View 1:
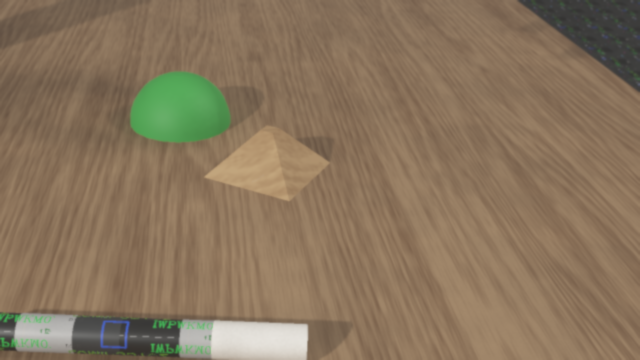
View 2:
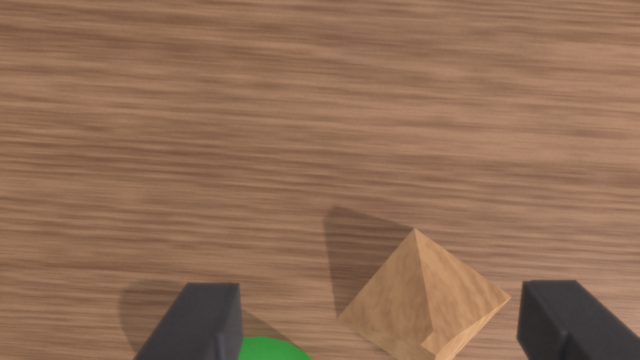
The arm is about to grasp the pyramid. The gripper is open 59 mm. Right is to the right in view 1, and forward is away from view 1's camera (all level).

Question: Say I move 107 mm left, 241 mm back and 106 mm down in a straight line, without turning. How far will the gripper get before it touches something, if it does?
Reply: All the way
